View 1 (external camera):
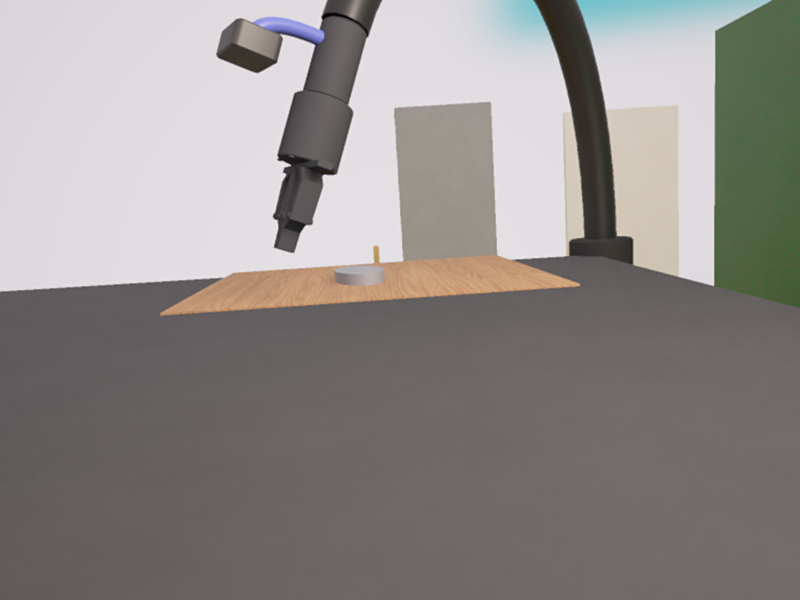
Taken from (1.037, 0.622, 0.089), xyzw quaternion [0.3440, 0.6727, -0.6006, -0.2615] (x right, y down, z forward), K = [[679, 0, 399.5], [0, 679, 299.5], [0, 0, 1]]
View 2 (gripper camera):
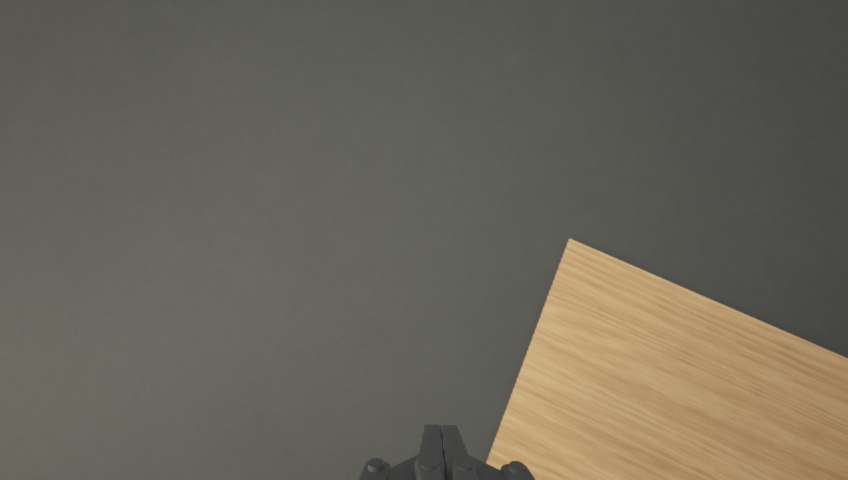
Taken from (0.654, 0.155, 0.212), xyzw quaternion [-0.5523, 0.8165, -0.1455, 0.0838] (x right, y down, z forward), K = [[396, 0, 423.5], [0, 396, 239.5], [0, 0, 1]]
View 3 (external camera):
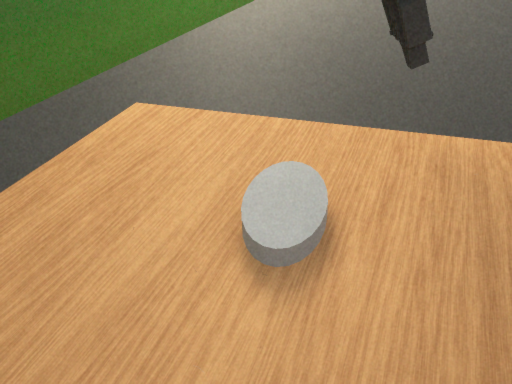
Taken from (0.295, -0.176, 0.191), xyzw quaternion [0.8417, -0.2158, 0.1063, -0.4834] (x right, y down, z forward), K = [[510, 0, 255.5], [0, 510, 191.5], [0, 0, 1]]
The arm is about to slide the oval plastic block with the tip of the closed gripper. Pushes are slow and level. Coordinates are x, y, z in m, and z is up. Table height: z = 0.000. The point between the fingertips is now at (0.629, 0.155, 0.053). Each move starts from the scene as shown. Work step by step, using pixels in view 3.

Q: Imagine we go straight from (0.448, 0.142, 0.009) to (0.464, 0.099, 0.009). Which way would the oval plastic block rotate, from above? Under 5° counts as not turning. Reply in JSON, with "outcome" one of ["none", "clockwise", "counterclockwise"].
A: Center of mass: (285, 207)
Path: (245, 162) to (292, 180)
Looking along the push, its line passes 0.028 m left of the center of mass.
Pushing on the left turns it clockwise.
Answer: {"outcome": "clockwise"}

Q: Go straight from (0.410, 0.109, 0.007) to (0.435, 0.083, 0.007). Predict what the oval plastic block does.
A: Center of mass: (285, 207)
Path: (218, 196) to (267, 203)
Looking along the push, its line passes 0.001 m left of the center of mass.
That leaves almost no lever to turn it.
Answer: It slides along with almost no turn.

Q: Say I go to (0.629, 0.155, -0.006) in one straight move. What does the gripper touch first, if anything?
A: Path of the gripper's tip: (418, 63) to (409, 125)
Height above the table: 0.053 m to -0.006 m
After 0.050 m, a finger hits the table at (404, 122).
Answer: The table

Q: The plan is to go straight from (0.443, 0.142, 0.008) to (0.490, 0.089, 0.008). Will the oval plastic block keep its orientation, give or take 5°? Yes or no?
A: Center of mass: (285, 207)
Path: (239, 164) to (330, 177)
Looking along the push, its line passes 0.046 m left of the center of mass.
Pushing on the left turns it clockwise.
Answer: No

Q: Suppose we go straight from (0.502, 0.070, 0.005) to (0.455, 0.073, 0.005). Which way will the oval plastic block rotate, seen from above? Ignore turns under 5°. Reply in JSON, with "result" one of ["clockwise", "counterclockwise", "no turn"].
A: Center of mass: (285, 207)
Path: (358, 188) to (301, 204)
The line of the push goes through the center of mass.
That leaves almost no lever to turn it.
Answer: {"result": "no turn"}

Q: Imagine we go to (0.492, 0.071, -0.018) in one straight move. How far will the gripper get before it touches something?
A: Path of the gripper's tip: (418, 63) to (345, 218)
Height above the table: 0.053 m to -0.018 m
After 0.124 m, a finger hits the table at (361, 174).
Answer: About 0.124 m

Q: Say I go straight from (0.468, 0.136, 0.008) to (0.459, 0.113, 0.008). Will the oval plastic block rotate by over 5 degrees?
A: Center of mass: (285, 207)
Path: (272, 160) to (276, 175)
The line of the push goes through the center of mass.
That leaves almost no lever to turn it.
Answer: No

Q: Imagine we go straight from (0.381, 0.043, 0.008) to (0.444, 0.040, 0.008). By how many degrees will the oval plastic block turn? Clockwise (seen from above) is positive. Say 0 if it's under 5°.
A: Center of mass: (285, 207)
Path: (219, 257) to (314, 228)
Looking along the push, its line passes 0.033 m right of the center of mass.
Pushing on the right turns it counterclockwise.
Answer: -35
